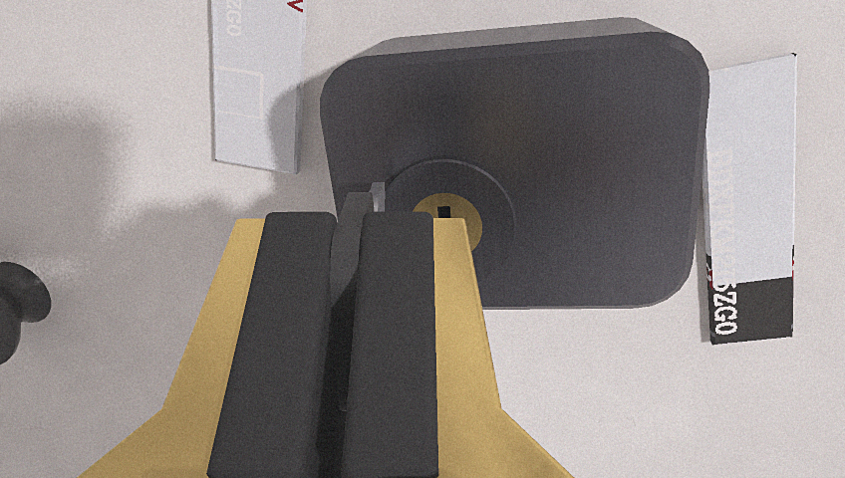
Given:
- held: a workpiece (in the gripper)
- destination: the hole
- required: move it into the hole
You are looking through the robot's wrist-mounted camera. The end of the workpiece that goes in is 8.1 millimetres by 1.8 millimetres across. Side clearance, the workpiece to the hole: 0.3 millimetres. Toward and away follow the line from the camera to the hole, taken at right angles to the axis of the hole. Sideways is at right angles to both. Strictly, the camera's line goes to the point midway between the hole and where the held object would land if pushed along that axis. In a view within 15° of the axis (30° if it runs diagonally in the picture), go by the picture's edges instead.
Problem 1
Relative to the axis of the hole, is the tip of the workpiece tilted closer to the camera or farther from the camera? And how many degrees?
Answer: Farther, 5 degrees
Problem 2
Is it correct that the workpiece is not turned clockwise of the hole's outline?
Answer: No
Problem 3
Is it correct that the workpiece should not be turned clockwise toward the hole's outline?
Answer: Yes
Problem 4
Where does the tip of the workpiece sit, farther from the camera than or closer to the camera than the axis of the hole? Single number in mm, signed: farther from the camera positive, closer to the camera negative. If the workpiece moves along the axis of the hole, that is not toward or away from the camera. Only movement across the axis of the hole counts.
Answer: -2.7
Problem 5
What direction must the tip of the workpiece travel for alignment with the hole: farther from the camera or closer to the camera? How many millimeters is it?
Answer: Farther, 2.7 mm
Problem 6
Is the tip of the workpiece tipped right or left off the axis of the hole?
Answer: Left
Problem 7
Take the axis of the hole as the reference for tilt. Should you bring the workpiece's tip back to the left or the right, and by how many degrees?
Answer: The right, 7°
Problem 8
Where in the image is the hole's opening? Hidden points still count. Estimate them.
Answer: (445, 227)
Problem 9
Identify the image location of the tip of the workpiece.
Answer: (379, 188)
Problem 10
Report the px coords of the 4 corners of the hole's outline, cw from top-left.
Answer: (437, 206), (450, 206), (453, 247), (441, 248)
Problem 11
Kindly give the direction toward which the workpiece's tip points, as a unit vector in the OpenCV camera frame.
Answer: [0.00, -0.39, 0.92]
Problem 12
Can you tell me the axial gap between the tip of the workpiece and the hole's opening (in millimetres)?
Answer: 1.5 mm
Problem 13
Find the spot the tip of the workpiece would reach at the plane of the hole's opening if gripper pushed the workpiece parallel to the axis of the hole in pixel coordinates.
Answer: (381, 185)
